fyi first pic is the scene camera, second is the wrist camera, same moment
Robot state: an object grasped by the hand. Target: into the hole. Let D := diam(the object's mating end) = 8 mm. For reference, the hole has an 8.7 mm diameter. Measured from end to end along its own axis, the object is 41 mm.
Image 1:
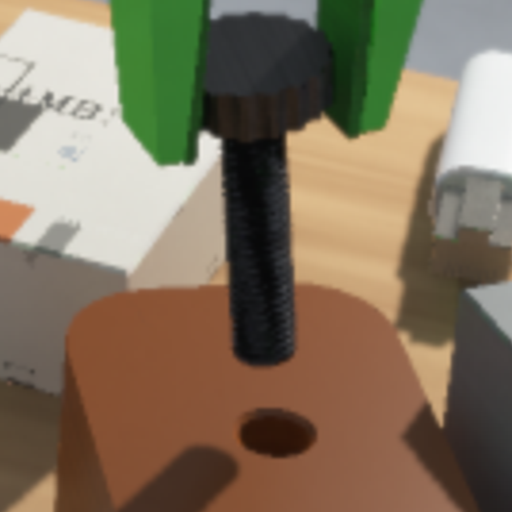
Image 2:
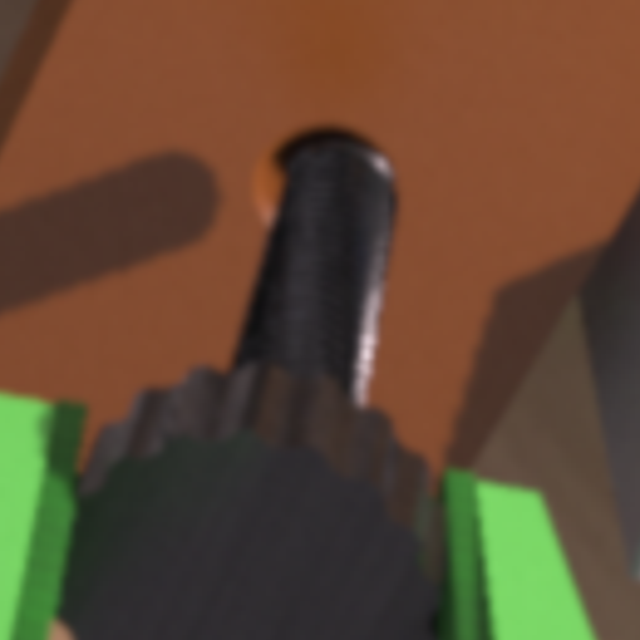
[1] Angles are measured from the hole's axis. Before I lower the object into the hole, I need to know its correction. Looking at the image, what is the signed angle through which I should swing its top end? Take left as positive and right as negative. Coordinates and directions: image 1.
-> -7.3°
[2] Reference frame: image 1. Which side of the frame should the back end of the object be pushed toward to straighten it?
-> Right
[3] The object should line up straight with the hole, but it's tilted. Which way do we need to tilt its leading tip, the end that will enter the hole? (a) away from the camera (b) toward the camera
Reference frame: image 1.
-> b
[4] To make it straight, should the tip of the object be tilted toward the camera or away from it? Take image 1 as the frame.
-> The tip should be tilted 2.2° toward the camera.
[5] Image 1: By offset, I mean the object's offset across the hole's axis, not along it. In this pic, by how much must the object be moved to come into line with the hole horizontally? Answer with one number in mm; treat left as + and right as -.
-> -2.2 mm
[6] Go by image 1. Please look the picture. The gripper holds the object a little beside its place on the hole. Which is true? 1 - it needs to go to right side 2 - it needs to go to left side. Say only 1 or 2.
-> 1
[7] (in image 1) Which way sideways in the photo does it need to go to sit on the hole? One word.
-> right
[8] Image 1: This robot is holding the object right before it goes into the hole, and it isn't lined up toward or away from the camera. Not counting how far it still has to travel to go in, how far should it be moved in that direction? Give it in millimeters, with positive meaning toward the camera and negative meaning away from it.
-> +4.3 mm
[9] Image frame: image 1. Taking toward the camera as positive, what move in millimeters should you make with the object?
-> 4.3 mm
